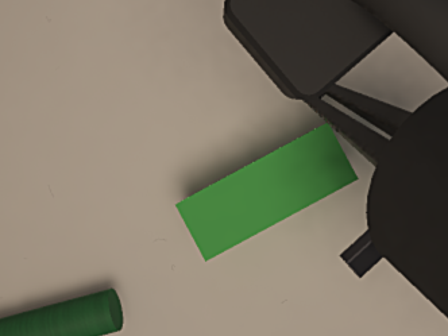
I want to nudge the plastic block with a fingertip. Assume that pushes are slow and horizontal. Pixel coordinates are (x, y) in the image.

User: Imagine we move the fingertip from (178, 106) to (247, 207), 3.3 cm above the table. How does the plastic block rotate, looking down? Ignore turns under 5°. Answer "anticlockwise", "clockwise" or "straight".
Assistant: anticlockwise

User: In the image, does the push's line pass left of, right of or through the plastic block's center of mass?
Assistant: Left of it

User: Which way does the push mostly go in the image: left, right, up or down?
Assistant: down
